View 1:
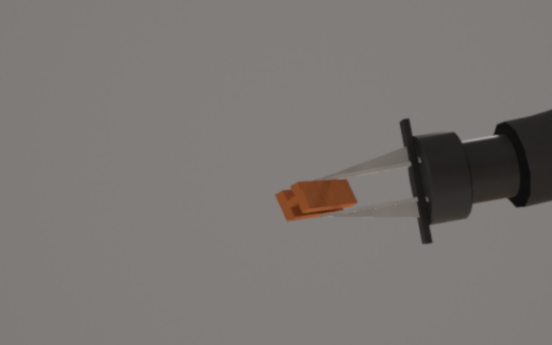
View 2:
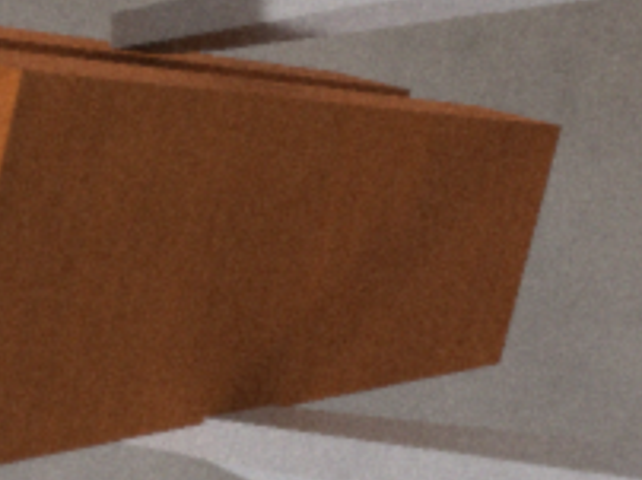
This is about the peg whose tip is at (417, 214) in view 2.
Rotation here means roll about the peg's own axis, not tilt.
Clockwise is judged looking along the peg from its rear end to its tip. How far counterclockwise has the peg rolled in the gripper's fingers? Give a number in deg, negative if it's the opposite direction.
-16

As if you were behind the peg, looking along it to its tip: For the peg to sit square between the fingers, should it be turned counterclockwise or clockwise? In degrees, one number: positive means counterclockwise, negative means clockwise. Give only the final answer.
16

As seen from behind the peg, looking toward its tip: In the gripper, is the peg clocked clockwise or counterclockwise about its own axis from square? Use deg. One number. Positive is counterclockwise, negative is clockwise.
-16
